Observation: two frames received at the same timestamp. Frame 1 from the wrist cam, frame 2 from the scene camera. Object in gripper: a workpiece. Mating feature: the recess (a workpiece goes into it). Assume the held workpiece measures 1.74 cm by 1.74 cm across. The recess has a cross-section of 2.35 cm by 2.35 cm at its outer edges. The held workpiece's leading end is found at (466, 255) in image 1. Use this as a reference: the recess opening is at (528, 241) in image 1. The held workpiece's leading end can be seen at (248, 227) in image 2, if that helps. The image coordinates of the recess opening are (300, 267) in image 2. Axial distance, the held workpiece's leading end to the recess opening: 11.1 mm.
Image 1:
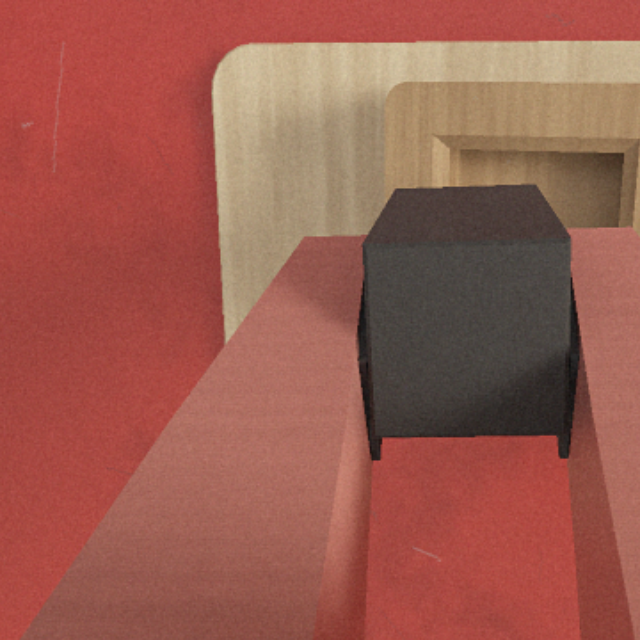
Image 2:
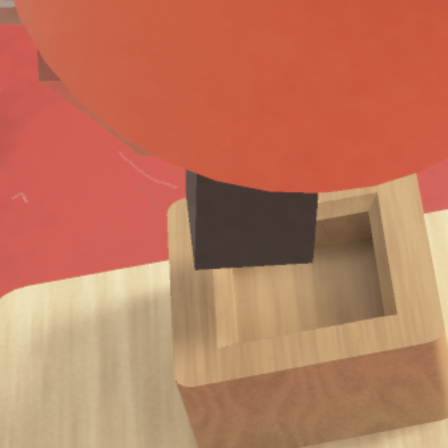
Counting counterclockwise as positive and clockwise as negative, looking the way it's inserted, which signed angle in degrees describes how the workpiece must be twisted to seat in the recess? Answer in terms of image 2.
-2°
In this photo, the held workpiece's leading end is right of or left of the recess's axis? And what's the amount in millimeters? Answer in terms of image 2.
left, 6.2 mm
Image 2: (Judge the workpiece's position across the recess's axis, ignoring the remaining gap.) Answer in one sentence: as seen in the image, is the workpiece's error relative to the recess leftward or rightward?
Its error is leftward.
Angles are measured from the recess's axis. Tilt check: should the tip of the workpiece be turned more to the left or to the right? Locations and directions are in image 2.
right
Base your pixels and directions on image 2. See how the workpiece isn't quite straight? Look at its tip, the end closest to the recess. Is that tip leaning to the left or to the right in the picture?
Left
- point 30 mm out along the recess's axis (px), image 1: (484, 281)
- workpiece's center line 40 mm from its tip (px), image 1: (467, 332)
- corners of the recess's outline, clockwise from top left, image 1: (446, 149), (623, 154), (609, 331), (442, 319)
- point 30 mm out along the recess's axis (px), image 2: (265, 127)
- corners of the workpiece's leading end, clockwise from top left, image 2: (185, 191), (298, 185), (312, 264), (194, 272)
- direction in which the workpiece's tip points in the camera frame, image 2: [-0.15, 0.74, 0.65]
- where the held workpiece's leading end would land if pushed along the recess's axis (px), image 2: (261, 276)
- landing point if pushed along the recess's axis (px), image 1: (483, 243)
